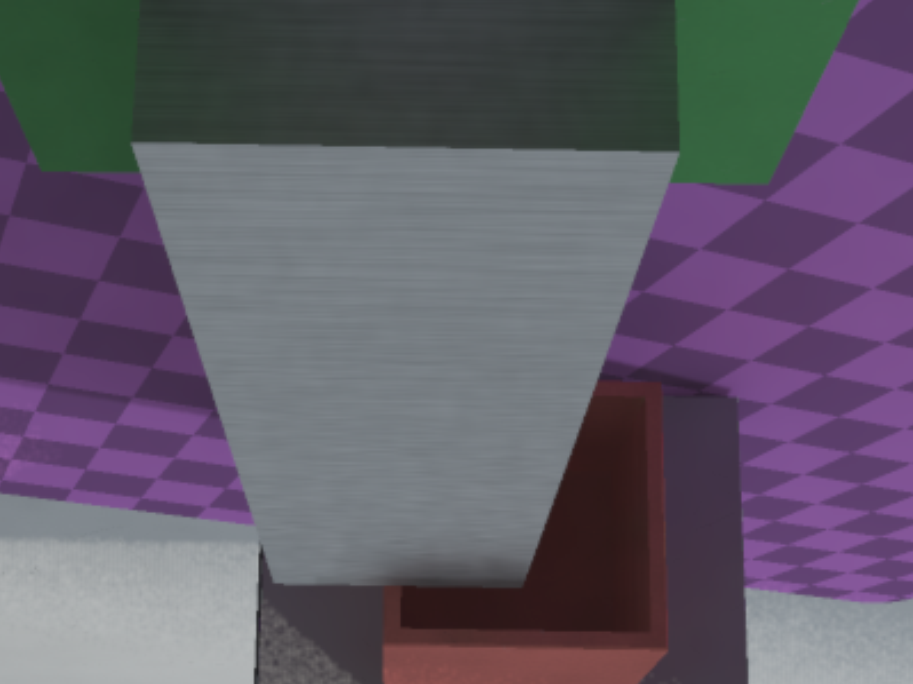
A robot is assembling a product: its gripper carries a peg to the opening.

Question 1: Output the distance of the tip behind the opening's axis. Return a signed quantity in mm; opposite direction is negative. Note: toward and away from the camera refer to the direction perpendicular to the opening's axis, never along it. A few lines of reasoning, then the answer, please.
Tip at [400, 467], opening at [525, 510]
Gap along the axis ≈ 0.1 mm
Pushed straight in, it lands at [400, 468]
Its miss has a component of 22.8 px away from the viewer
Scale that way ≈ 6.07 px/mm
Offset = 22.8 / 6.07 = 3.8 mm
Final answer: 3.8
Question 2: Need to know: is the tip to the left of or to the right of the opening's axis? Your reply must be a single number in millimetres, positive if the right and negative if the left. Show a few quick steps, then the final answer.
Tip at [400, 467], opening at [525, 510]
Gap along the axis ≈ 0.1 mm
Pushed straight in, it lands at [400, 468]
Its miss has a component of 130.3 px to the left
Scale that way ≈ 6.36 px/mm
Offset = 130.3 / 6.36 = 20.5 mm
Final answer: -20.5
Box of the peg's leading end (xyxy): [274, 352, 522, 588]
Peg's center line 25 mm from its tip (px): [401, 411]
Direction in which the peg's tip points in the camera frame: [-0.01, 0.23, 0.97]
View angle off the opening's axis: 18°
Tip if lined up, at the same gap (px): [525, 509]
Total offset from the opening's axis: 20.8 mm
